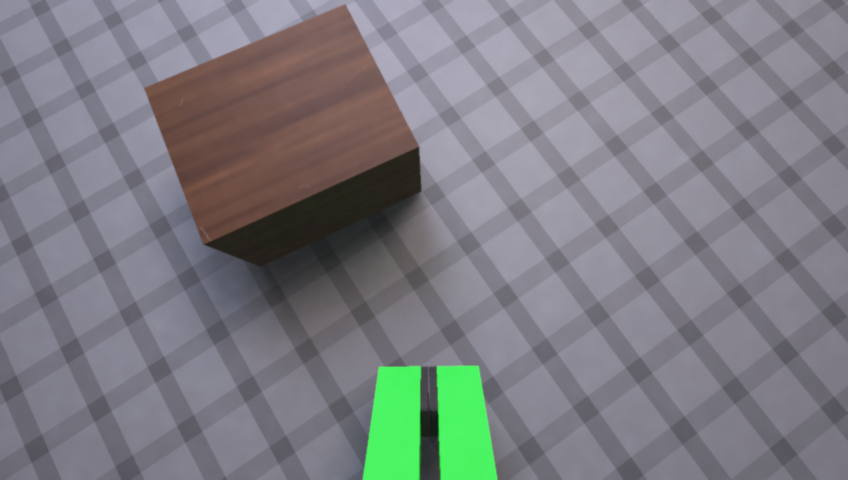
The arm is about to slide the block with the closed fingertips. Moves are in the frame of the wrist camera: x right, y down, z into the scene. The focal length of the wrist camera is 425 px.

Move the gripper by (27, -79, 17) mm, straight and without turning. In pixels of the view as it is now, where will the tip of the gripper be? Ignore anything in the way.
(508, 124)

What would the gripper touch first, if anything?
Nothing

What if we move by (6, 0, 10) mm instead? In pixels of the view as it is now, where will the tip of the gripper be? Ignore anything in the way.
(447, 368)
